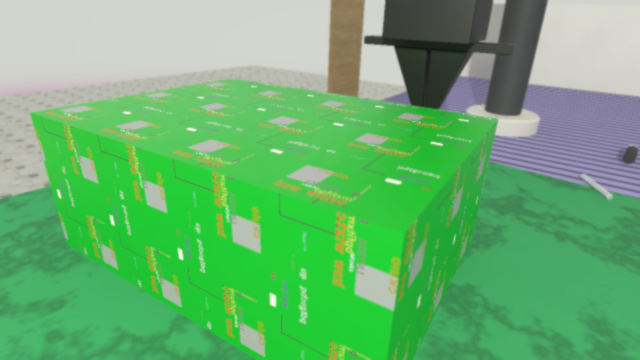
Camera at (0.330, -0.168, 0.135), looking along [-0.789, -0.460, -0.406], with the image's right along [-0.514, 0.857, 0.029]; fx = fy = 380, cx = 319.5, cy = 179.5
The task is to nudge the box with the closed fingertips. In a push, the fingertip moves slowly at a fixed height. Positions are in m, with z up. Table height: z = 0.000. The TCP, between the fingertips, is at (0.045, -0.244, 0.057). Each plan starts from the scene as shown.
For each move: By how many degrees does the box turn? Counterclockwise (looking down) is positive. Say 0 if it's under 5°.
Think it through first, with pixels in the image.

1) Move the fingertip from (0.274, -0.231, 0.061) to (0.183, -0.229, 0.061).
Center of mass: (275, 183)
Path: (221, 304) to (367, 188)
Looking along the push, its line passes 0.065 m right of the center of mass.
Pushing on the right turns it counterclockwise.
Answer: 22

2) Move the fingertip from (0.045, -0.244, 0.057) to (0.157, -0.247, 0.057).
Center of mass: (275, 183)
Path: (422, 125) to (355, 170)
Looking along the push, its line passes 0.046 m left of the center of mass.
Pushing on the left turns it clockwise.
Answer: -20

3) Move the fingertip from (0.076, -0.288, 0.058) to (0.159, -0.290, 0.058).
Center of mass: (275, 183)
Path: (354, 123) to (288, 154)
Looking along the push, its line passes 0.003 m left of the center of mass.
That leaves almost no lever to turn it.
Answer: 0
